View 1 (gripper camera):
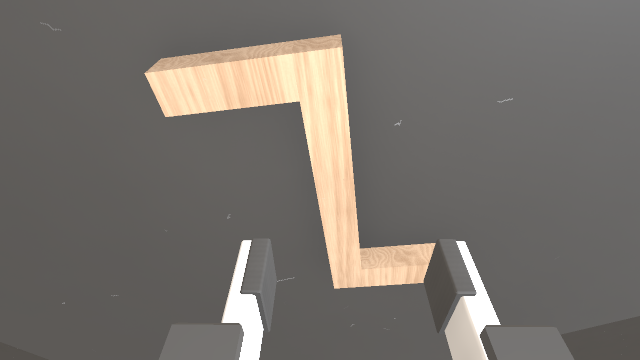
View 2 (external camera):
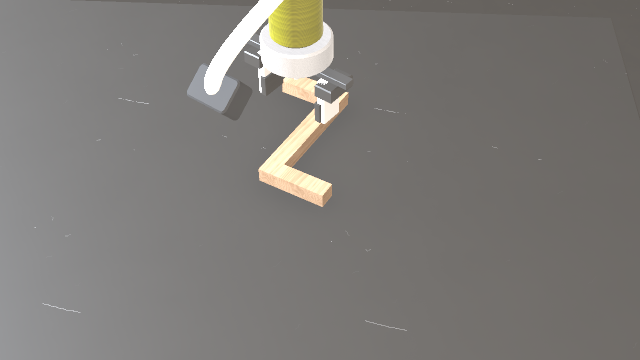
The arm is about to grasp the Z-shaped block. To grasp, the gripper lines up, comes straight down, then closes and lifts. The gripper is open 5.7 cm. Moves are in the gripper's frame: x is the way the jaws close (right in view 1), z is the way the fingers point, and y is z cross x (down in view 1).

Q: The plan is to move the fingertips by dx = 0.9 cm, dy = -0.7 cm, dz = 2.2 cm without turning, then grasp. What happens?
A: The fingers miss it, and close on air.
